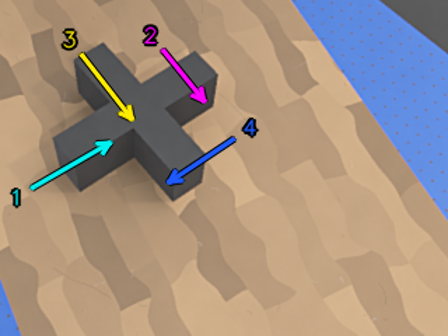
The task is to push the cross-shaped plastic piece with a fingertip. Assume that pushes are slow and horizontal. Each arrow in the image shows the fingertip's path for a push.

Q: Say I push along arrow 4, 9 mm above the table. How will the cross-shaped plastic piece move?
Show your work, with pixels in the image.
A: The push goes from (233, 139) to (169, 181).
In the image, it goes mostly left.
The center of mass is at (137, 121). Projected to the push's height, it's at (137, 127).
The push's line passes below the center of mass.
Pushing left, below the center of mass, turns it clockwise.
Answer: It slides, and turns clockwise by about 30° (seen from above).
